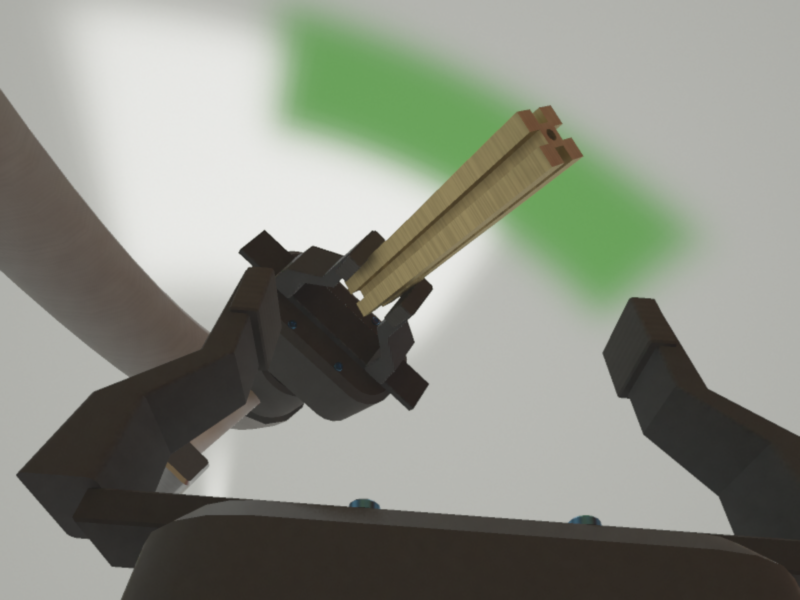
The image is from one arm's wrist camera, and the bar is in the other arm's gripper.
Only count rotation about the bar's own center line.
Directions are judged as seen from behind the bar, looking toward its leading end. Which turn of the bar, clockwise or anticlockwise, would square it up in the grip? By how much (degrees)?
20° clockwise

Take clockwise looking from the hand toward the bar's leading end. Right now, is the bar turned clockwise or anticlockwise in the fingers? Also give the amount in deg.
20° anticlockwise

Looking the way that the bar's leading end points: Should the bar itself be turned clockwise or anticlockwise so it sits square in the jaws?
Clockwise

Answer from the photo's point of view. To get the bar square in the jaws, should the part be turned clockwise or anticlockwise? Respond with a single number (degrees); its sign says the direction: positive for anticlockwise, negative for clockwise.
20
